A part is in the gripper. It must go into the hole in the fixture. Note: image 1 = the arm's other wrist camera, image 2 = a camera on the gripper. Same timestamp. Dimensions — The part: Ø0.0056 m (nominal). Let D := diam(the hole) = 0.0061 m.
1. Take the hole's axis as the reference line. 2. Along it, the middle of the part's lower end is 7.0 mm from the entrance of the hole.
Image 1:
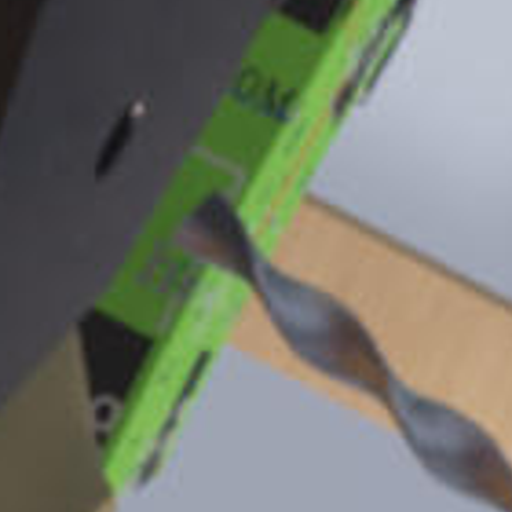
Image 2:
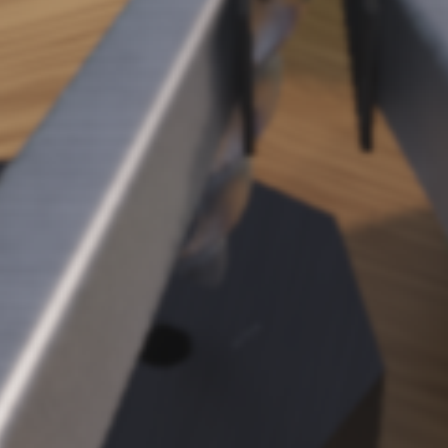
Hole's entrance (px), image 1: (118, 141)
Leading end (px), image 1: (194, 214)
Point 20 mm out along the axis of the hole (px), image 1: (350, 264)
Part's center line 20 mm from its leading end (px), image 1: (381, 384)
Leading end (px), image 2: (196, 272)
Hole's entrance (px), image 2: (162, 343)
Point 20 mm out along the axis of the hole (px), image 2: (149, 215)
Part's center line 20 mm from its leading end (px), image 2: (229, 157)
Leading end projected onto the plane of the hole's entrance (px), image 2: (199, 314)
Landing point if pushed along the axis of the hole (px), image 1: (118, 173)
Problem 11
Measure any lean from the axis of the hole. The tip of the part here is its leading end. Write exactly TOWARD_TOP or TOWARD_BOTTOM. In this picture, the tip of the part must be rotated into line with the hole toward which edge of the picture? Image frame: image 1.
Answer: TOWARD_BOTTOM
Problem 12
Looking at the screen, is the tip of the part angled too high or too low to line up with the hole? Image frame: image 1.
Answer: Too high
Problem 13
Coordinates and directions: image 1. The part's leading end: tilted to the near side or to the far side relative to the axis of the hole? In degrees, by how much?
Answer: Far side, 4°
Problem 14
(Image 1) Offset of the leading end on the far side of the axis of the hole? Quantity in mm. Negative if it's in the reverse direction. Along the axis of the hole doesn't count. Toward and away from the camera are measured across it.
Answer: +5
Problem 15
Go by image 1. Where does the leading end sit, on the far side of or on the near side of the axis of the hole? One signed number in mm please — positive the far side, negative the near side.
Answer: +5
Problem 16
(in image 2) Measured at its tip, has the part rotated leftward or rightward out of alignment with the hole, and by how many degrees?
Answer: Leftward, 11°
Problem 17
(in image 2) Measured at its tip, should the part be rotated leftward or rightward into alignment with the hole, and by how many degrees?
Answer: Rightward, 11°
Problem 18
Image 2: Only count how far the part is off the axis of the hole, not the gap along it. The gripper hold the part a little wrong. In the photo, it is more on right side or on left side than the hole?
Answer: Right side
